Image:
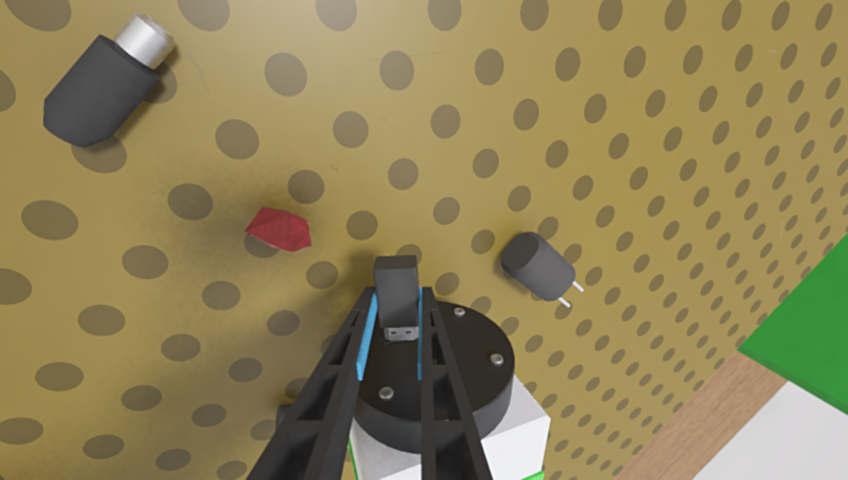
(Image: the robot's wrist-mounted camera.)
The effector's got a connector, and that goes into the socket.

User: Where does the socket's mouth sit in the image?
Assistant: [396, 339]
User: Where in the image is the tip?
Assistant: [402, 336]
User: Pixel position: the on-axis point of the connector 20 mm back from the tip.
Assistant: [398, 297]
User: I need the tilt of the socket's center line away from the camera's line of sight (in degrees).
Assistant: 50.1
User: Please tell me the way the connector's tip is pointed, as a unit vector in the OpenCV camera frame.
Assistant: [0.04, 0.89, 0.45]
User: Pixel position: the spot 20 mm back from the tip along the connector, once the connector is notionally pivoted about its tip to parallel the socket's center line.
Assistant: [400, 296]
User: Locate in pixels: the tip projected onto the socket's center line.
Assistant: [394, 319]
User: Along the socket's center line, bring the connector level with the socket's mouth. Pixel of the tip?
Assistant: [403, 358]
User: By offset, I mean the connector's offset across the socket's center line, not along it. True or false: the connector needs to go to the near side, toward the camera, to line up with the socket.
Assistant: False
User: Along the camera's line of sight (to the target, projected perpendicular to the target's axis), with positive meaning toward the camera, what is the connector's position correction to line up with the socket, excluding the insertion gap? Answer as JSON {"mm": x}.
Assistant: {"mm": -12}
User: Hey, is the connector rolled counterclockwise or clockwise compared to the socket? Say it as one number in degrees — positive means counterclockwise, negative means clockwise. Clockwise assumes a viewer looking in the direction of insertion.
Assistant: -20.8
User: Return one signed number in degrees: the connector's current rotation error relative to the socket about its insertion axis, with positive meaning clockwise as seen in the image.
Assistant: 20.8
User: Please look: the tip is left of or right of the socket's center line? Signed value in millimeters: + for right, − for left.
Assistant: 3
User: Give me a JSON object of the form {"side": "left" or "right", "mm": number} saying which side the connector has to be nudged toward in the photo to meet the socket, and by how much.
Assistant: {"side": "left", "mm": 3}
